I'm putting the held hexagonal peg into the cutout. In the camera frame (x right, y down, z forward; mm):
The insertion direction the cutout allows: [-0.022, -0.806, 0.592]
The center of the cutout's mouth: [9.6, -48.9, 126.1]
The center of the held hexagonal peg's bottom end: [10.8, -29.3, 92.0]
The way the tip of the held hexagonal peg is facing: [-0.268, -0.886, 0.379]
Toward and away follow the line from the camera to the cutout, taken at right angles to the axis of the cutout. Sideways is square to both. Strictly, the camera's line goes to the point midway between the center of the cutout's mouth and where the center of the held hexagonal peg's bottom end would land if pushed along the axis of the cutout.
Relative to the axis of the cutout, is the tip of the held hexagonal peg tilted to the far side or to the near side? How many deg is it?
near side, 15°

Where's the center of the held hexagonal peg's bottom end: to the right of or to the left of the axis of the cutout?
right

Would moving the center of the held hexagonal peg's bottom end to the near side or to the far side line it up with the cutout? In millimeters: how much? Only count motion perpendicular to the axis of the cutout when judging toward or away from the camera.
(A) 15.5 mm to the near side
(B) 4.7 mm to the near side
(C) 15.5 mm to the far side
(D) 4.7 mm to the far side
C

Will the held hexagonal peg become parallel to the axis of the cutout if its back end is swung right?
no
